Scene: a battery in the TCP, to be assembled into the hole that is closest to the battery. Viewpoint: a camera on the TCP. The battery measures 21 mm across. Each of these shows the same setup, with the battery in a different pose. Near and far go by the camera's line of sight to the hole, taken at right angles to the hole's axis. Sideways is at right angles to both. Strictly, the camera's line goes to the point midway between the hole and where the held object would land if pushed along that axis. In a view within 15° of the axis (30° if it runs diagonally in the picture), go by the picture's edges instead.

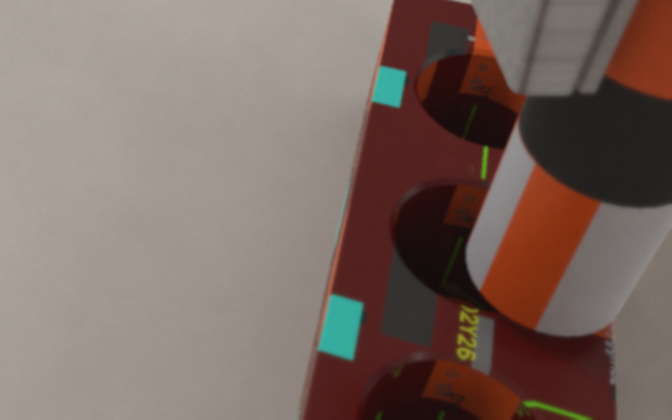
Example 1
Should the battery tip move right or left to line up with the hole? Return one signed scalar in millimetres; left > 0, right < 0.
+9.8
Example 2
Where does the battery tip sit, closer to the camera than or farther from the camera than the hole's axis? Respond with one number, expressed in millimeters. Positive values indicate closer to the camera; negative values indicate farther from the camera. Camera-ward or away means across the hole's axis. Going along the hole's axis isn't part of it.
+2.7

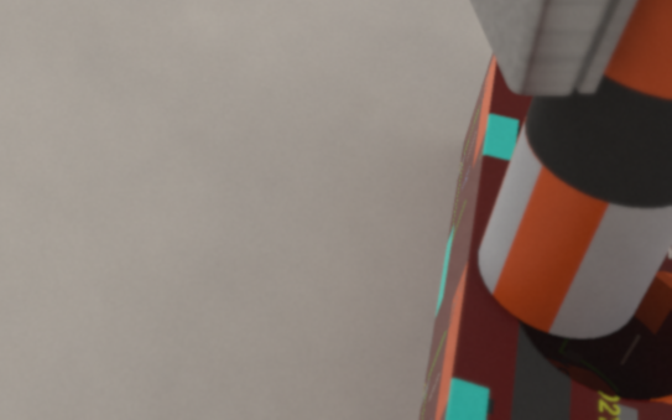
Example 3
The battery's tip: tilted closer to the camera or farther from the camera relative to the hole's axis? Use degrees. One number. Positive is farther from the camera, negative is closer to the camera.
-0.3
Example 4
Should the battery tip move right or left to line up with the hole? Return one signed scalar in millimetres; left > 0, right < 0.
-8.2
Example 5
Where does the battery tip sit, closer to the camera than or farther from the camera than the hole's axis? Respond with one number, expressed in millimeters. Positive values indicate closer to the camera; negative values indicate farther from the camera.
-2.1
